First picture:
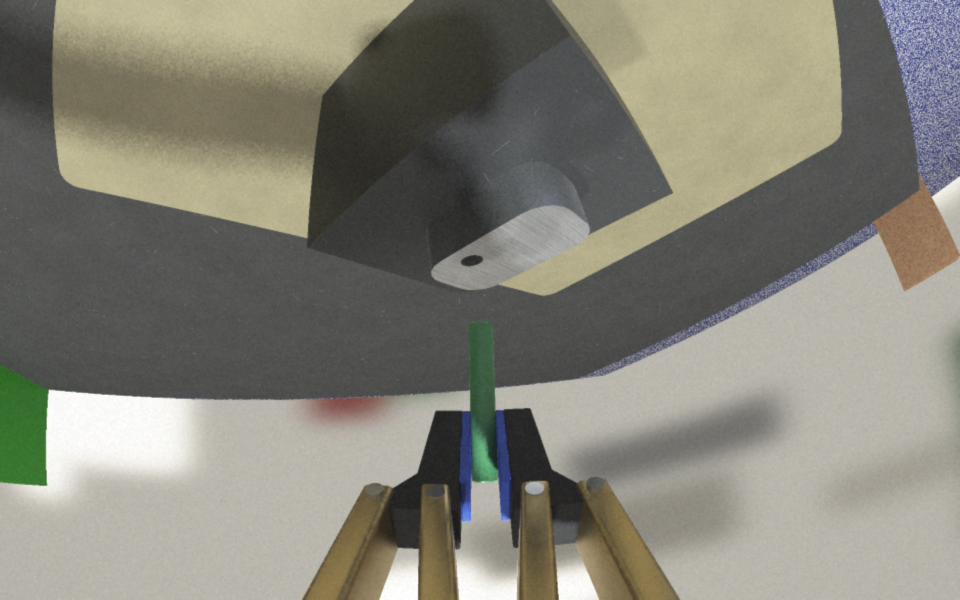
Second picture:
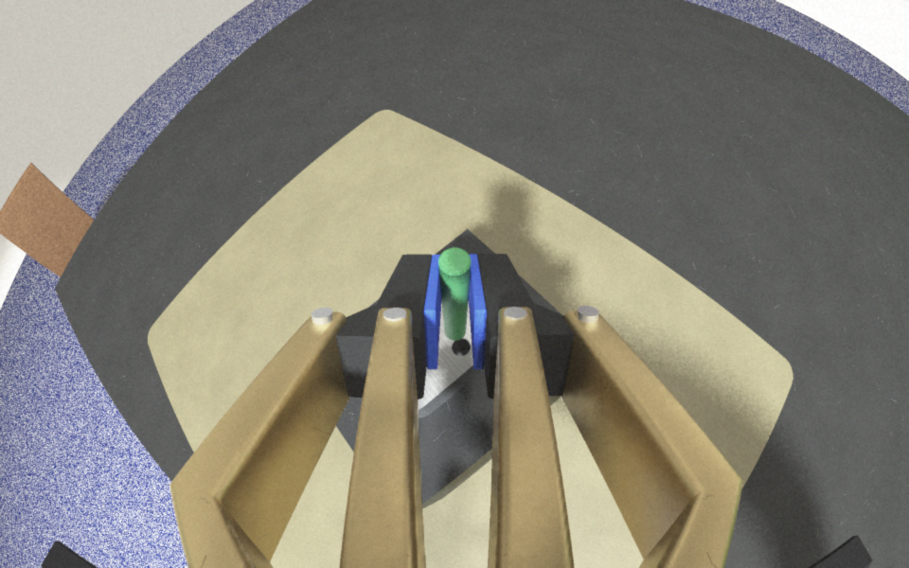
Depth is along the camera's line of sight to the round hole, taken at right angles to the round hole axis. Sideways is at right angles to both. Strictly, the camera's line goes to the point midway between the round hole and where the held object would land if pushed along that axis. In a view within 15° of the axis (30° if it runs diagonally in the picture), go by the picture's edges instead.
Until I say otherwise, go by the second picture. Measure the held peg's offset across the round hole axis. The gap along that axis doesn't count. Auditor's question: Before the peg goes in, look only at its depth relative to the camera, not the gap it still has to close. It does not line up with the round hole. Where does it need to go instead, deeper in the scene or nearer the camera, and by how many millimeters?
Deeper in the scene, 2 mm
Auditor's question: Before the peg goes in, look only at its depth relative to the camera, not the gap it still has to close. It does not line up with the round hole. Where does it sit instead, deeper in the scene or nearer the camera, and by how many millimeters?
Nearer the camera, 2 mm
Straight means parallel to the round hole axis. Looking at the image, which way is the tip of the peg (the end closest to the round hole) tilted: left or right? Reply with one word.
left
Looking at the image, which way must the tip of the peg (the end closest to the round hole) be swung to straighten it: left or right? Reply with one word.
right
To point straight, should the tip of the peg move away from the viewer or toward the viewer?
toward
